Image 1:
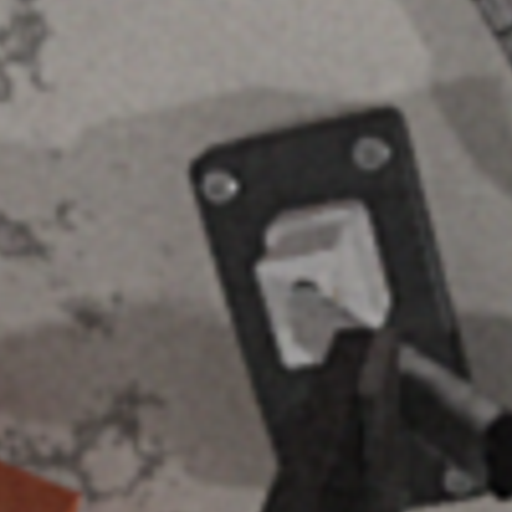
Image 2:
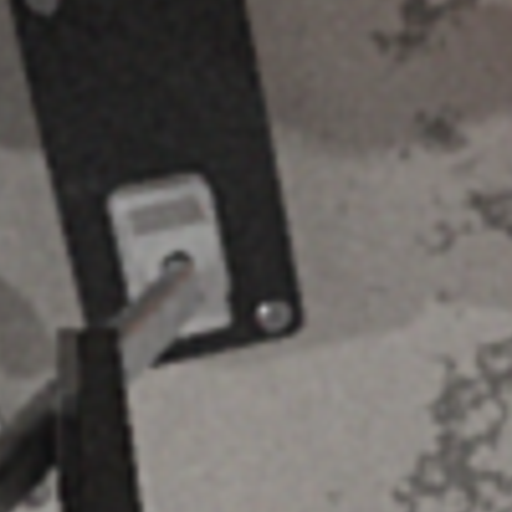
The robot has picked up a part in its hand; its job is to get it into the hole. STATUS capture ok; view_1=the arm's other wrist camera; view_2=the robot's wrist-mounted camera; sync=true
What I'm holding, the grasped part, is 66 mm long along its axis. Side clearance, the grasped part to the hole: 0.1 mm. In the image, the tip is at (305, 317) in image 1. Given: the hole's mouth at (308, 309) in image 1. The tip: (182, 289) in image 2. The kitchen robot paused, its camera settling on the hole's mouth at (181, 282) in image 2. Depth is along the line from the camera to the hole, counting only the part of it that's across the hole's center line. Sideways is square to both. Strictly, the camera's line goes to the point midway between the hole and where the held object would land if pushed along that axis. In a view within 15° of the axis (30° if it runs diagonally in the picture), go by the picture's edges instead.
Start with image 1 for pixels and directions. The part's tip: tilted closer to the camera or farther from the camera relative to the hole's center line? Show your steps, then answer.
Tip at (305, 317)
50 mm back along its center line: (442, 413)
If it were straight, that would be at (226, 476)
The difference has a component of 126.1 px closer to the camera
At about 7.92 px/mm, that's 126.1 / 7.92 = 15.9 mm
Its tail end leans asin(15.9 / 50) = 19° that way, so its tip points farther from the camera
=> farther
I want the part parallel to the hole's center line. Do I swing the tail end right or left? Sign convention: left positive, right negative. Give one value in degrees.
21
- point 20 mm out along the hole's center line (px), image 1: (283, 360)
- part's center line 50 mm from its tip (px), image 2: (11, 465)
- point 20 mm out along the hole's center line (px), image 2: (196, 331)
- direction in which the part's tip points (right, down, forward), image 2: [0.46, -0.26, 0.85]
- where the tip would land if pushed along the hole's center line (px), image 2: (180, 282)
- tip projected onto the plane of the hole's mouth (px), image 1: (308, 310)
